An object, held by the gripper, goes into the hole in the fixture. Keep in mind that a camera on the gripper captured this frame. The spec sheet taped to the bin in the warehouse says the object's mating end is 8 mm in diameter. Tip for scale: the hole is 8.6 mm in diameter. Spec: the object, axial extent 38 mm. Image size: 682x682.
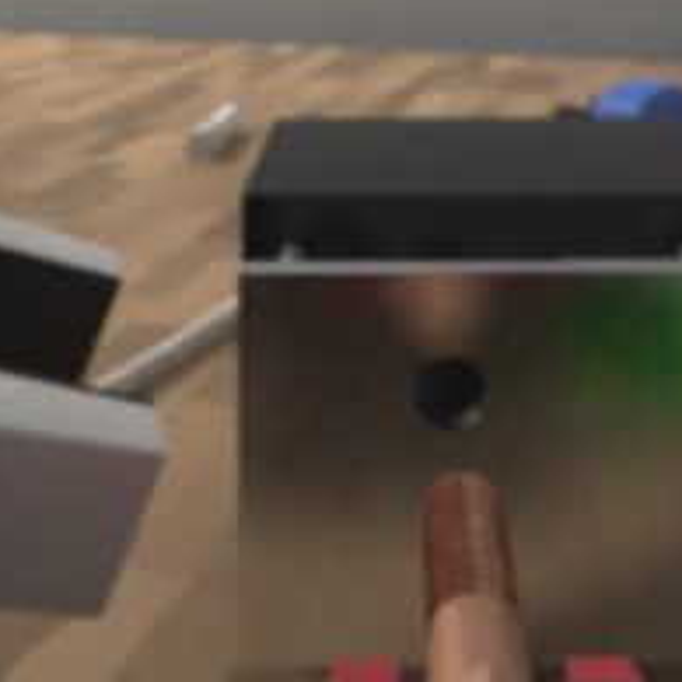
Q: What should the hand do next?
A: It's lined up and straight, so slide it straight in.
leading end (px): (463, 512)
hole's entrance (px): (451, 393)
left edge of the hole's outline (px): (414, 397)
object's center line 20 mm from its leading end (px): (477, 652)
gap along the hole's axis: 25.1 mm
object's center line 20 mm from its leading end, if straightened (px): (477, 652)
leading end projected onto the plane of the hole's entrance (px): (451, 393)
